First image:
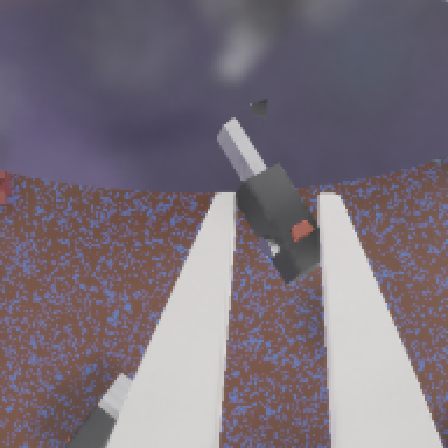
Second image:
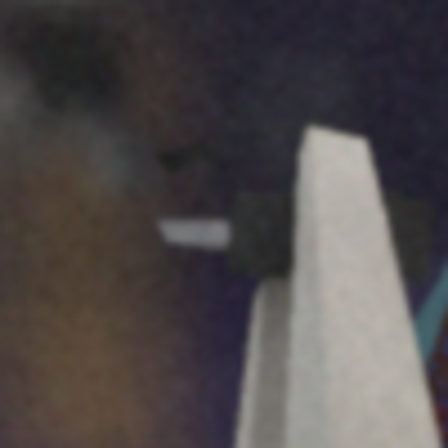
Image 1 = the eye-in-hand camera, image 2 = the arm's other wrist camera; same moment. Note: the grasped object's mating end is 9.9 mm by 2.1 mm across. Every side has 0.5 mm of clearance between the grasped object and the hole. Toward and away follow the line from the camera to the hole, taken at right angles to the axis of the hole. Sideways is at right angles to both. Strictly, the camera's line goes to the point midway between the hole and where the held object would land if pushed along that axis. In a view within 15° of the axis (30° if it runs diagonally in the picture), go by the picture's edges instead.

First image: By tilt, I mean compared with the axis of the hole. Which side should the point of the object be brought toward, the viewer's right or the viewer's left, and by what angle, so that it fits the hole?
The viewer's right, 30°

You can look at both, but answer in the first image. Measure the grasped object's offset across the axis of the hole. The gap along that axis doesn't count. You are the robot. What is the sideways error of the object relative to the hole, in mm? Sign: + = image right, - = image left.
-7.1 mm

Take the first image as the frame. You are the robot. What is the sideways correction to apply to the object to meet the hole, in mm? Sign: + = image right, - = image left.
+7.1 mm

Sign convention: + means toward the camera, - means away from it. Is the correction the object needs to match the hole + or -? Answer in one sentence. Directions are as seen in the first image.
The correction is -.

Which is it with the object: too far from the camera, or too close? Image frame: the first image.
Too close to the camera, 3.2 mm.

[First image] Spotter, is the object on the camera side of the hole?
Yes
